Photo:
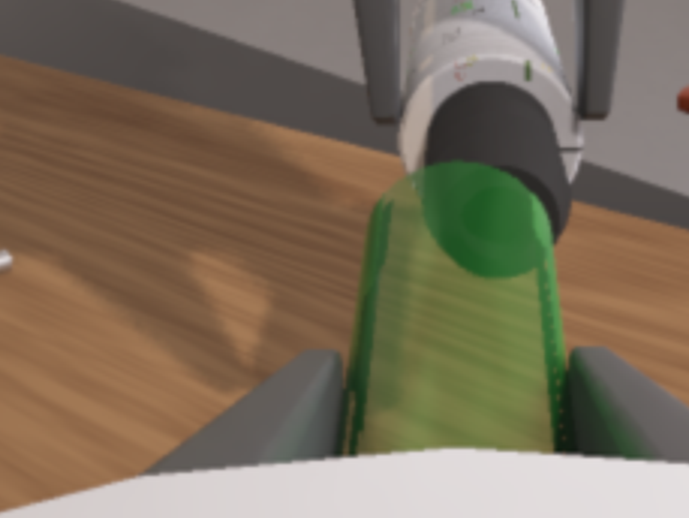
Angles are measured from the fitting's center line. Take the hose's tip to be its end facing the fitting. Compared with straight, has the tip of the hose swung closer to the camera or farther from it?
closer
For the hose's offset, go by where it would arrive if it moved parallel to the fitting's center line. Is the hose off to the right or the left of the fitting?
It's off to the left.
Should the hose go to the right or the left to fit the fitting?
It should go to the right.
